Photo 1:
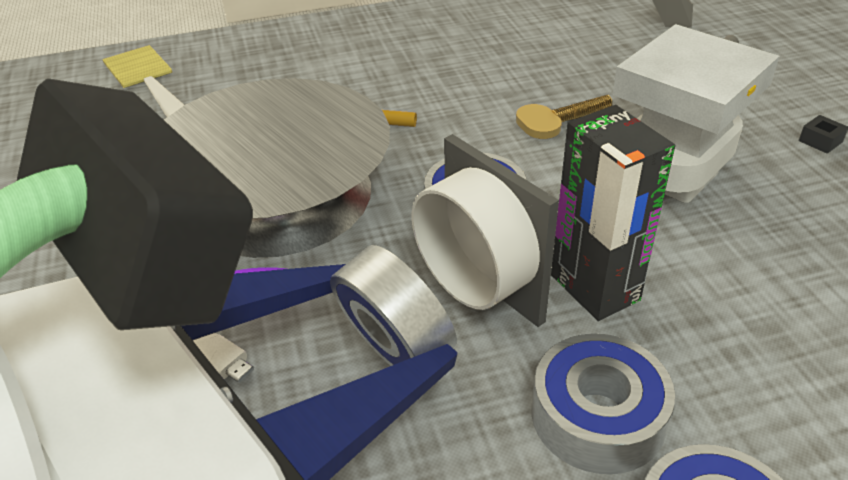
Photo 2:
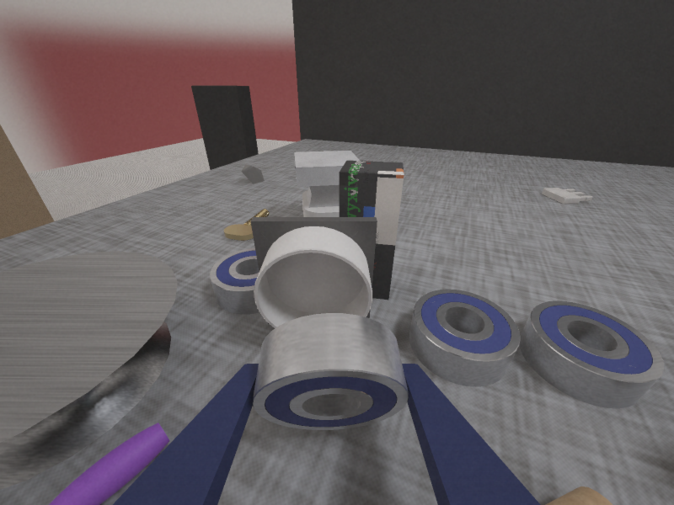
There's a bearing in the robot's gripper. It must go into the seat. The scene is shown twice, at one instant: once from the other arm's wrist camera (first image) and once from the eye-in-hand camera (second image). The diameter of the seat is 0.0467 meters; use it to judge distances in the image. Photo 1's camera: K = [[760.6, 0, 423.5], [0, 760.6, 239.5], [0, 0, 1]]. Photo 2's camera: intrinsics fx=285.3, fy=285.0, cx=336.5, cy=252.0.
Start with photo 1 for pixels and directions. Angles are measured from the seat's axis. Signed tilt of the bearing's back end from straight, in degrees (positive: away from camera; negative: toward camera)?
+7°

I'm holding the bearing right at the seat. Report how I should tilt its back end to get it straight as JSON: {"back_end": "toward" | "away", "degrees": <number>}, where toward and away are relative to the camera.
{"back_end": "toward", "degrees": 7}

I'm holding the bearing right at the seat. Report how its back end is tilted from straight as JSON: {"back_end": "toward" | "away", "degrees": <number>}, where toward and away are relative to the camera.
{"back_end": "away", "degrees": 7}

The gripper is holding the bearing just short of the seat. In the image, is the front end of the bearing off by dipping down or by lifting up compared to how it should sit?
up

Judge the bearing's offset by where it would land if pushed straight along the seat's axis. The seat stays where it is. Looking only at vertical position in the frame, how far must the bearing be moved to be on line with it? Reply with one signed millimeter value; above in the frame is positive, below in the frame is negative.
+6.4 mm

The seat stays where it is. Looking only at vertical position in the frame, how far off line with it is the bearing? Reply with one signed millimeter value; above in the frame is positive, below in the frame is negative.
-6.4 mm

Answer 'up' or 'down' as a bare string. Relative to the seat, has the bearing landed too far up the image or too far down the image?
down

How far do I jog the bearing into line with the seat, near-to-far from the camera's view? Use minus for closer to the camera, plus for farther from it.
+4.1 mm

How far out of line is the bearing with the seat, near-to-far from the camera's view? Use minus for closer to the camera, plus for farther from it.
-4.1 mm

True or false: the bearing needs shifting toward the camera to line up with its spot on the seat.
False
